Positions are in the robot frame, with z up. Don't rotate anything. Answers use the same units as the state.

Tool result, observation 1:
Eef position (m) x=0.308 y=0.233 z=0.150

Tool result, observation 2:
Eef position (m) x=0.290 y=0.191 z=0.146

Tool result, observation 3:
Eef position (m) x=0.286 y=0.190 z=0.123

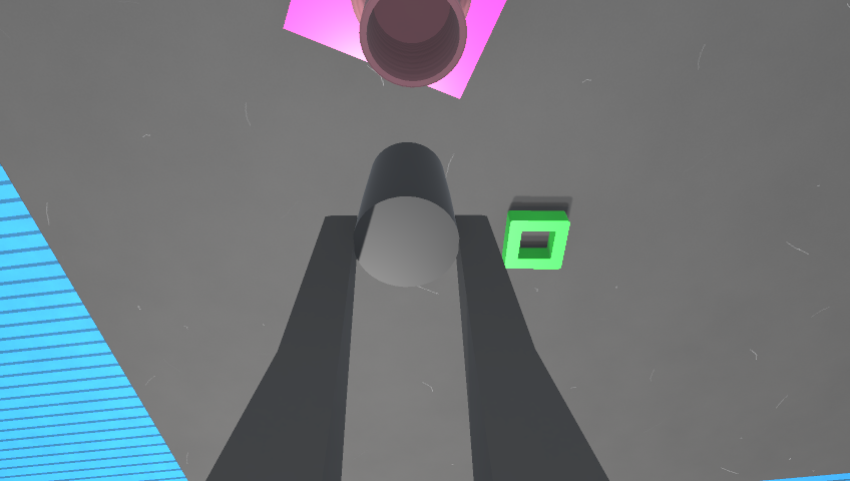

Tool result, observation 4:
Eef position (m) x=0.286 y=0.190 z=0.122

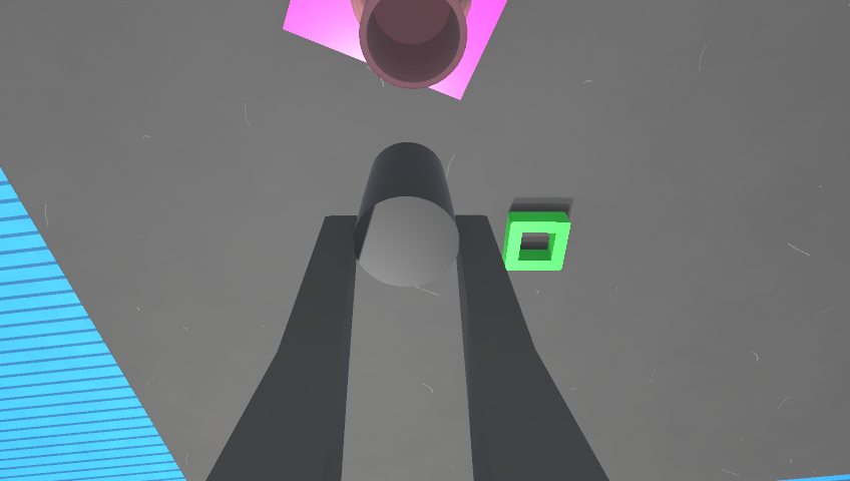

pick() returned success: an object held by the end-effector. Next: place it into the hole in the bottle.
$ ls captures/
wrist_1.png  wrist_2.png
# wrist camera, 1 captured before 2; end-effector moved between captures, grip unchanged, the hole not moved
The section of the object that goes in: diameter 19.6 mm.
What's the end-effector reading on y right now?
0.190
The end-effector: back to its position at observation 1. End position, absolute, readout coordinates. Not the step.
x=0.308 y=0.233 z=0.150
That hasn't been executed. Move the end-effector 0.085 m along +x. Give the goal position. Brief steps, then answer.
Now at x=0.286 y=0.190 z=0.122
Move by x=0.085 y=0.000 z=0.000
x: 0.286 + 0.085 = 0.371
y: 0.190 + 0.000 = 0.190
z: 0.122 + 0.000 = 0.122
Answer: x=0.371 y=0.190 z=0.122
